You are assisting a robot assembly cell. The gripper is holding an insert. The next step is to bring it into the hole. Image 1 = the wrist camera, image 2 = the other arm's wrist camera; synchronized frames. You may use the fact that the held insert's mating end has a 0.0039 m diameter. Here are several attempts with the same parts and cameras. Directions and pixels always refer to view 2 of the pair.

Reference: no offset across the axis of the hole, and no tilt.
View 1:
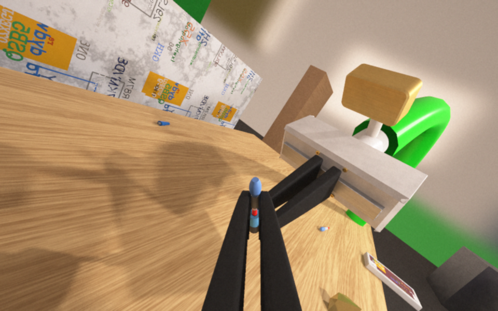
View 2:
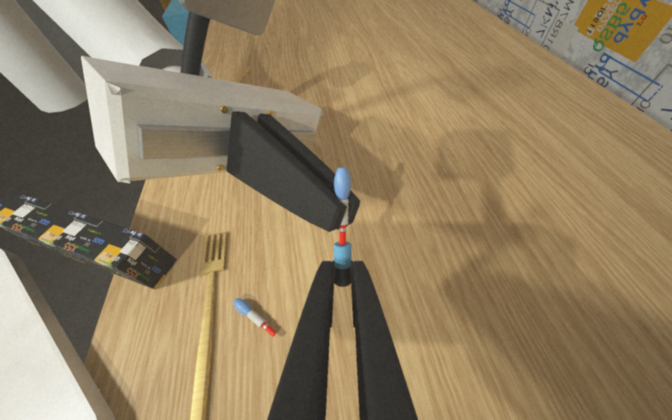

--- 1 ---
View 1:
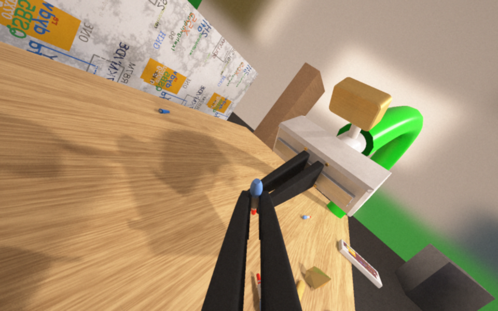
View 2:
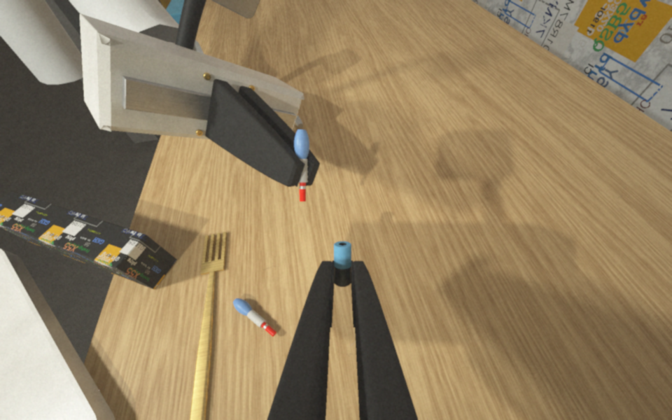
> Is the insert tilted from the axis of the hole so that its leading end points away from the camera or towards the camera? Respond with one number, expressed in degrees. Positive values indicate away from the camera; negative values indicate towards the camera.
-2

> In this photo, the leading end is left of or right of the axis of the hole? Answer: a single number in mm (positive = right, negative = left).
-22.4

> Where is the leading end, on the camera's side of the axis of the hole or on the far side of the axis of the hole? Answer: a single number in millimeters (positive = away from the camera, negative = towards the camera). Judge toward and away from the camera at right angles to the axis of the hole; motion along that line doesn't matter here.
+21.7

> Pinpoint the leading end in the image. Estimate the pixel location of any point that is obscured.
(302, 201)

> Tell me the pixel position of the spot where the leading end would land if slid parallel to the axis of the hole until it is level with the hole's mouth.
(304, 232)

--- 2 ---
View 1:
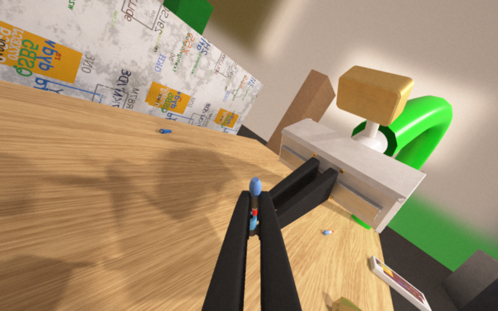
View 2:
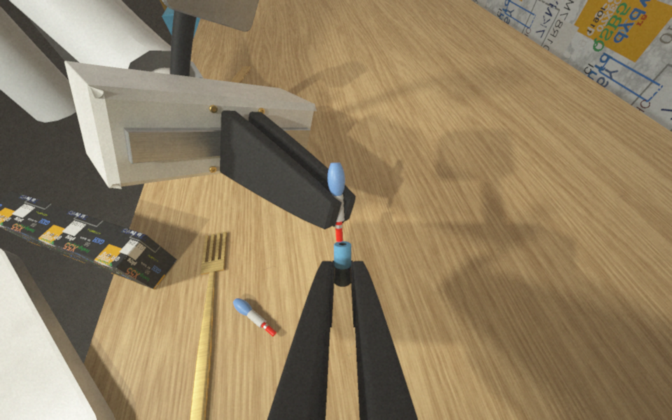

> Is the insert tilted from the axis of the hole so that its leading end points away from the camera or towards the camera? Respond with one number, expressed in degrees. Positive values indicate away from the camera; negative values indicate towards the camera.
+1

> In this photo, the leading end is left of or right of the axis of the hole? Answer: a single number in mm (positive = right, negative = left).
-1.6

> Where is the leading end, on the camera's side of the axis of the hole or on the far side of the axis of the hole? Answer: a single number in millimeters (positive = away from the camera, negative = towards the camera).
-2.9

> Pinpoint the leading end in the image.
(339, 240)

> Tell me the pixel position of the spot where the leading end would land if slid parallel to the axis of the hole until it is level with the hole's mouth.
(339, 246)
